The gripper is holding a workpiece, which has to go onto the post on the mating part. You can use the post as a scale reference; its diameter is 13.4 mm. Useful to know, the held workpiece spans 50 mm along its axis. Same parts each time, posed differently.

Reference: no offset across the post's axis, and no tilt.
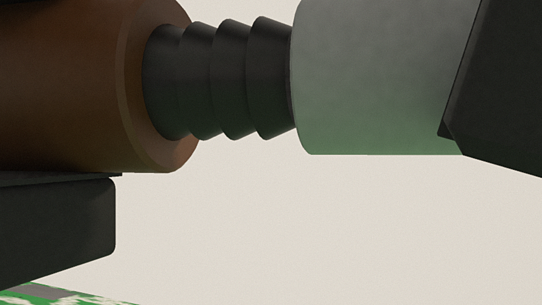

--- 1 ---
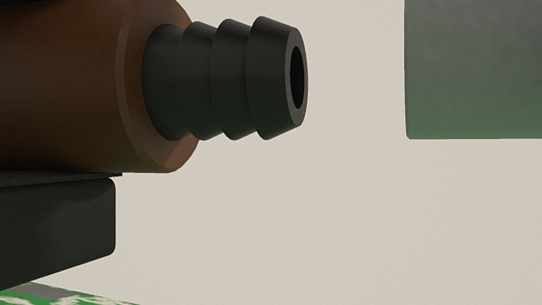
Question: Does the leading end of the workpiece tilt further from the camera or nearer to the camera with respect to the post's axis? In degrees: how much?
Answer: 0.0°
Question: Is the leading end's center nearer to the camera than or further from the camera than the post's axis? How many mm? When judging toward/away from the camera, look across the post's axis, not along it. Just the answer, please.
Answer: nearer, 0.8 mm
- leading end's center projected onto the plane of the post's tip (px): (295, 61)
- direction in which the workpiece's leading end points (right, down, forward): [-0.96, 0.00, 0.29]
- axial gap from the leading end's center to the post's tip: 11.3 mm

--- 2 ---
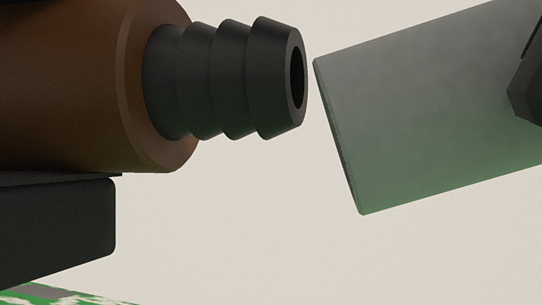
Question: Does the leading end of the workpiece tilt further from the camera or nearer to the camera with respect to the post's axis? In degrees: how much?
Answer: nearer, 12.2°
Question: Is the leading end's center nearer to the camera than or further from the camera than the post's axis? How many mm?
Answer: nearer, 2.2 mm
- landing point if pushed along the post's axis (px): (293, 138)
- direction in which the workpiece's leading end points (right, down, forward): [-0.95, 0.29, 0.10]
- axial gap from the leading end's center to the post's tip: 4.3 mm

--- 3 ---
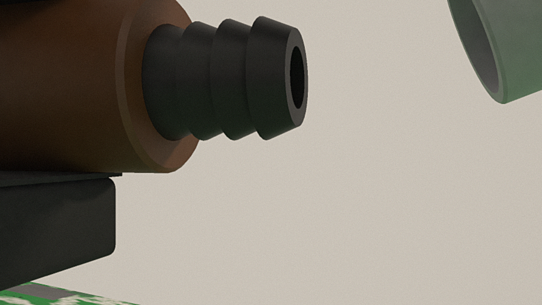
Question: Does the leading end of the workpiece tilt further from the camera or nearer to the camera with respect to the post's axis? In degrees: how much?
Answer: nearer, 4.8°
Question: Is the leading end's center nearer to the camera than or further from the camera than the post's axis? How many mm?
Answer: further, 5.2 mm
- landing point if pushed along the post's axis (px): (306, 43)
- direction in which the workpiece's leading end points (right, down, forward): [-0.89, 0.36, 0.26]
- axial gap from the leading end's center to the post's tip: 17.6 mm

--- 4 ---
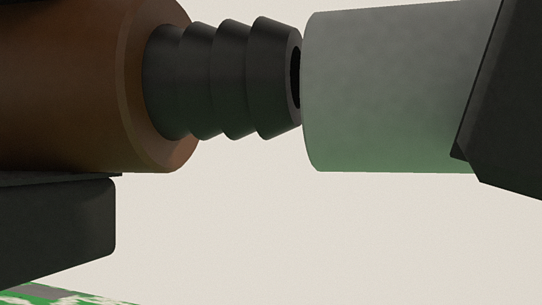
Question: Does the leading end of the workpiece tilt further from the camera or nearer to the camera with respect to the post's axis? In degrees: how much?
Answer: 0.0°
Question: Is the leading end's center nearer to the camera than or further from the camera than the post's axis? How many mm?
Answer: nearer, 0.6 mm
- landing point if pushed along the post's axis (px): (296, 93)
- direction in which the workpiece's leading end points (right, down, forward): [-0.96, 0.00, 0.29]
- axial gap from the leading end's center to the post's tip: 2.2 mm
